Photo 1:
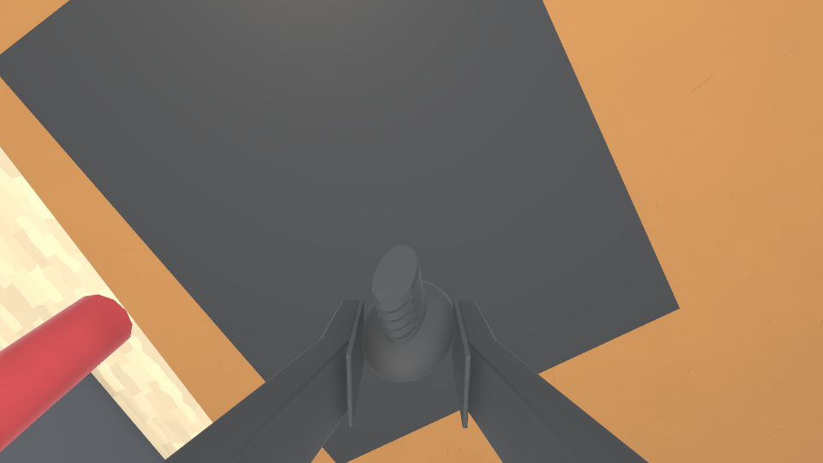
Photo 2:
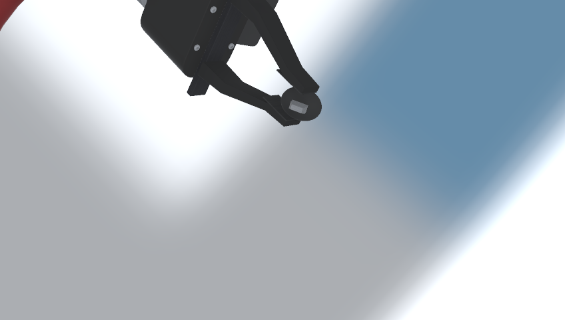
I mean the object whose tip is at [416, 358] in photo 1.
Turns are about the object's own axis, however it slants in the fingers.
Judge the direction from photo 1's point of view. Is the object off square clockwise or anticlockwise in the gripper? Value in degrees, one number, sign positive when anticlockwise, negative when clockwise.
-11

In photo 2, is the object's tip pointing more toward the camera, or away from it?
toward
